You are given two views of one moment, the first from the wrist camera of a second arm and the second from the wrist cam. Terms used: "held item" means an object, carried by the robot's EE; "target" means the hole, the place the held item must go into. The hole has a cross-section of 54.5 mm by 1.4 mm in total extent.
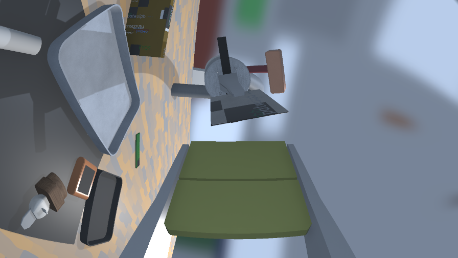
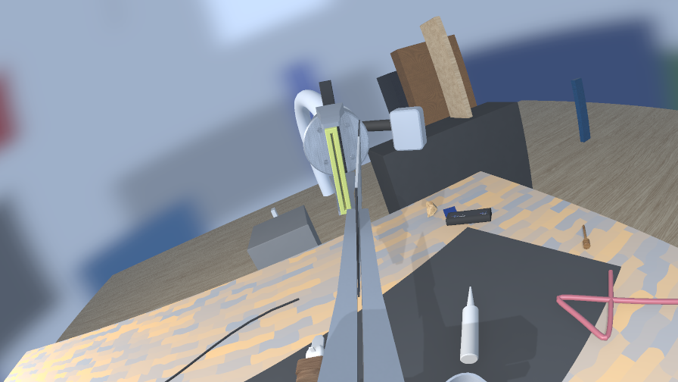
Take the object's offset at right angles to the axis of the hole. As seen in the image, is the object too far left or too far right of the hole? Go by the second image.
Too far right
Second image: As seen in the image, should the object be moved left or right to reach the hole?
Left
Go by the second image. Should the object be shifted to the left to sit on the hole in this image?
Yes
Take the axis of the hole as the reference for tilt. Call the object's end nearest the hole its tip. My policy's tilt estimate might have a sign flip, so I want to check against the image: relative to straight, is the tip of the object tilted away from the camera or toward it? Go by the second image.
The tip is tilted toward the camera.
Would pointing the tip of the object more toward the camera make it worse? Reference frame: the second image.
Yes
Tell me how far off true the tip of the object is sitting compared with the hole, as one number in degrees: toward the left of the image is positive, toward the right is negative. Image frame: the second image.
-8°
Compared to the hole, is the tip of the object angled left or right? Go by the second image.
Right.
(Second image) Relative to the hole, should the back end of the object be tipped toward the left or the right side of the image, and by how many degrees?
Toward the right side, 8 degrees
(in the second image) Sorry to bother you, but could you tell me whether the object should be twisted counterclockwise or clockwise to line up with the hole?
Counterclockwise
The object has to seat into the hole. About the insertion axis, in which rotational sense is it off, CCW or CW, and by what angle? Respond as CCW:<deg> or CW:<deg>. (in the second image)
CW:7
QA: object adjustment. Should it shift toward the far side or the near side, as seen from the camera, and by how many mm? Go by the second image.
Far side, 7.8 mm
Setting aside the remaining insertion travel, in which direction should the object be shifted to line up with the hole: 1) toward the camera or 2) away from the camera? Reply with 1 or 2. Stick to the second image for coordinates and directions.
2
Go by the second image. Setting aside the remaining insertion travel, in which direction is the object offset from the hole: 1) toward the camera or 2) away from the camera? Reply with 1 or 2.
1
